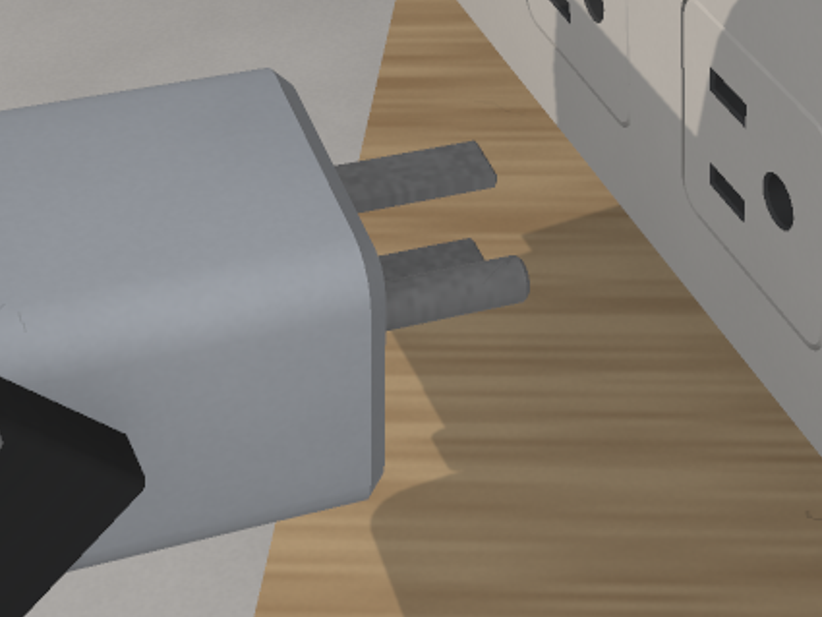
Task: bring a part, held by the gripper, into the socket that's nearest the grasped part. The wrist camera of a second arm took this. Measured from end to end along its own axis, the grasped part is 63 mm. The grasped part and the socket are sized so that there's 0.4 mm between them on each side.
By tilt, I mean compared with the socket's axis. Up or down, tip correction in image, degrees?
Up 6°
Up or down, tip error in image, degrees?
Down 6°
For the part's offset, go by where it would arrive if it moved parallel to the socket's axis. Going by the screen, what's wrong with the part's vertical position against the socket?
It's high
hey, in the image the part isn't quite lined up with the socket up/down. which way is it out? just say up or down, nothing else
up
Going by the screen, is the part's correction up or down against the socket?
The correction is down on the screen.
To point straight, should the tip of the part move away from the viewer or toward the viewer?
toward
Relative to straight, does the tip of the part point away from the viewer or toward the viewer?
away
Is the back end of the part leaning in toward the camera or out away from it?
toward
